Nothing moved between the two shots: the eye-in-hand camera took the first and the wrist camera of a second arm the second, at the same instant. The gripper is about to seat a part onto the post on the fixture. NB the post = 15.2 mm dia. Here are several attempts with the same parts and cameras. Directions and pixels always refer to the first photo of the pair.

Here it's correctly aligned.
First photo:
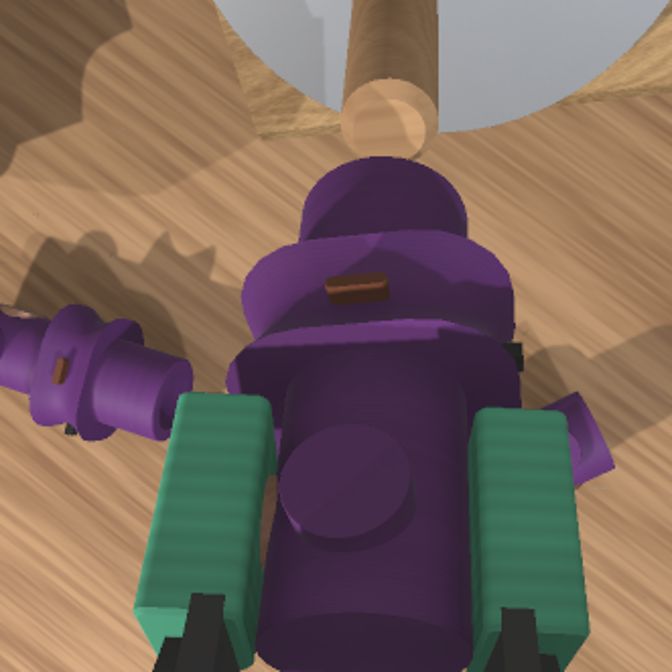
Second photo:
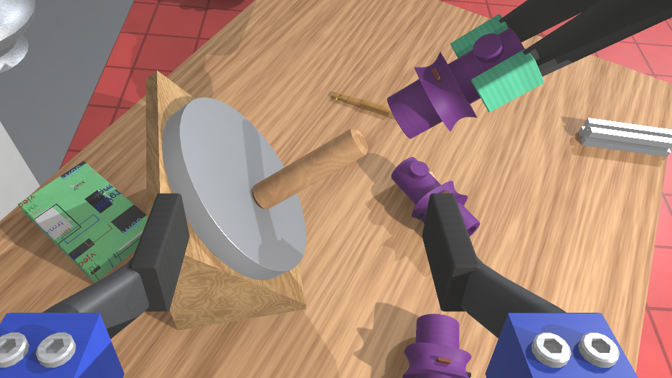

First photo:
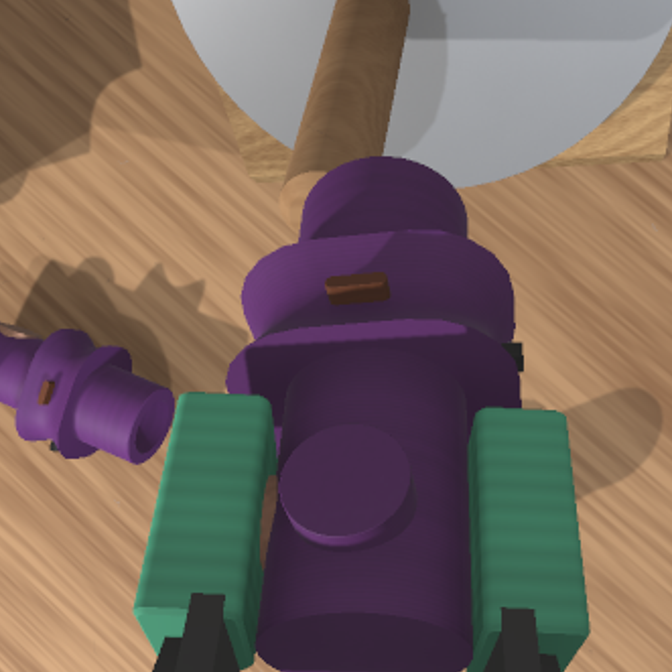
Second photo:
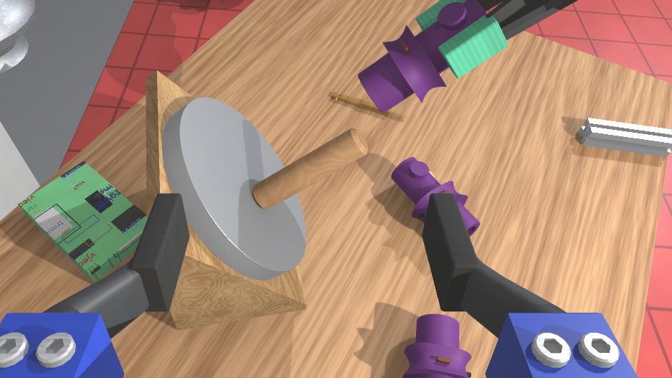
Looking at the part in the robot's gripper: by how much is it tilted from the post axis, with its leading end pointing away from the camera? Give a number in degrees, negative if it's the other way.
1
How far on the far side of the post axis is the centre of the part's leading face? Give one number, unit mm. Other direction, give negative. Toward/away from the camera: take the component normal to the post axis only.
-14.6
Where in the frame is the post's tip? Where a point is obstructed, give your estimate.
[322, 218]

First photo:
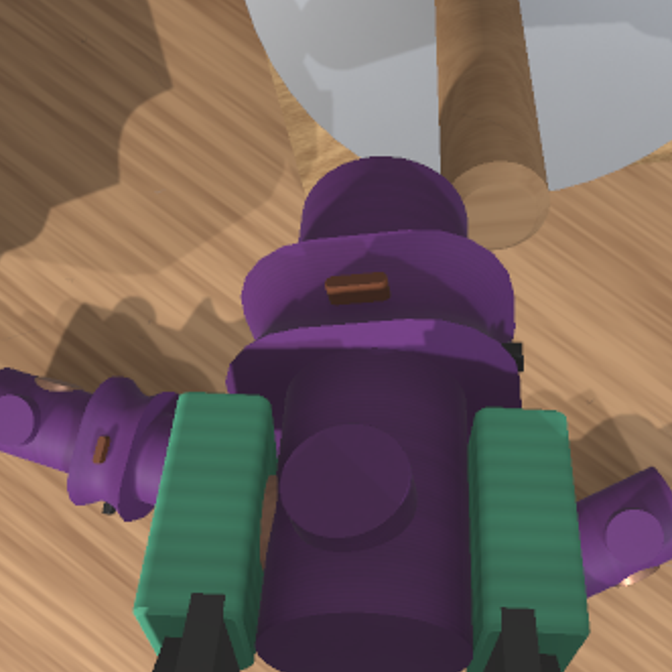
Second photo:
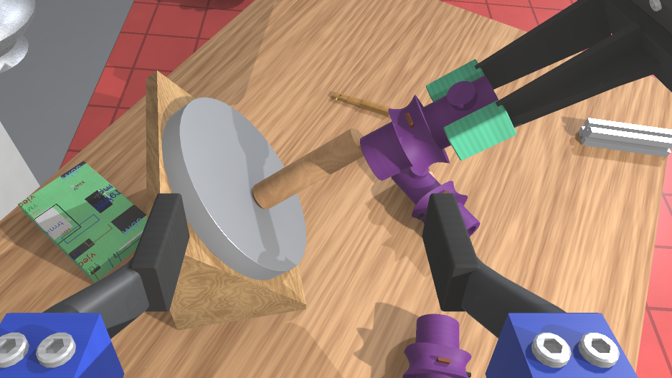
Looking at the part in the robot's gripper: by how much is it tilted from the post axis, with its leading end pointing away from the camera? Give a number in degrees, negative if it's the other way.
-2
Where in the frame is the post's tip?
[496, 217]

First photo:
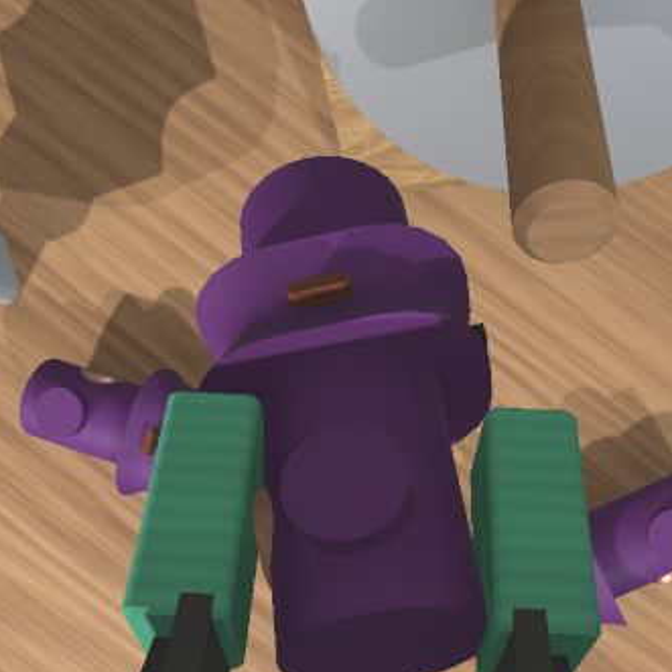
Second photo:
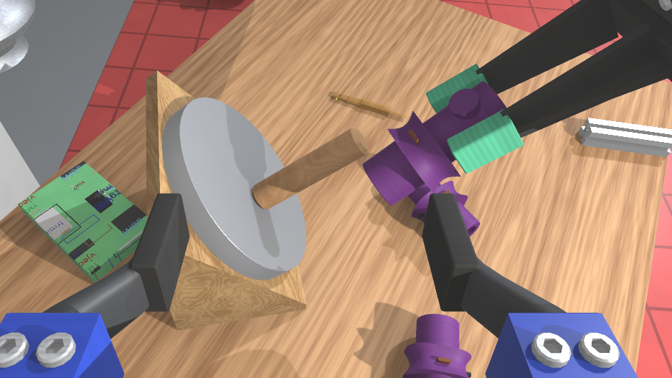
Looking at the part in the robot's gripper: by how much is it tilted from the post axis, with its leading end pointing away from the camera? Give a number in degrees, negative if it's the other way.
-1
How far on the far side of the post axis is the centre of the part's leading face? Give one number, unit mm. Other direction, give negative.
-4.8
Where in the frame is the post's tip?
[566, 233]

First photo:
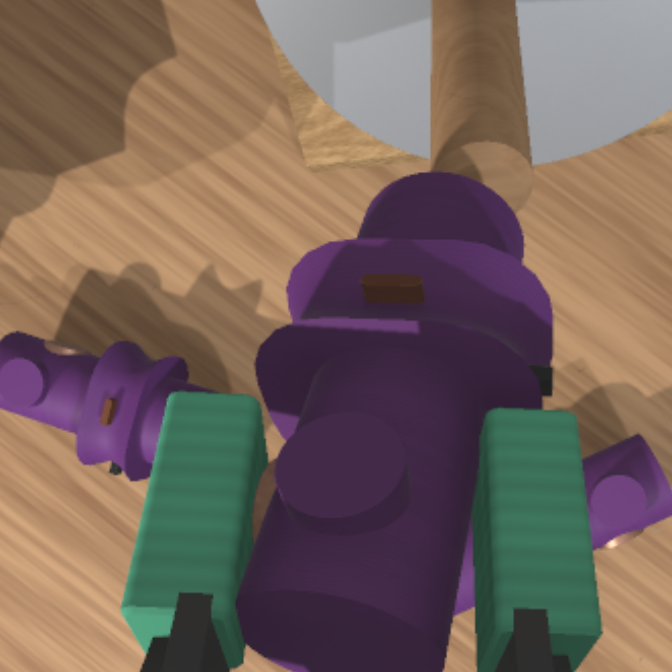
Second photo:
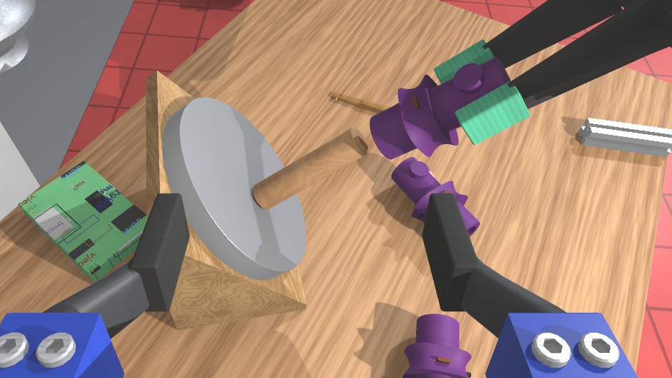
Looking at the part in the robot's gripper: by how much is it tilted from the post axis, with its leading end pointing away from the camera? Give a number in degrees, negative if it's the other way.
5
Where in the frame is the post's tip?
[482, 194]
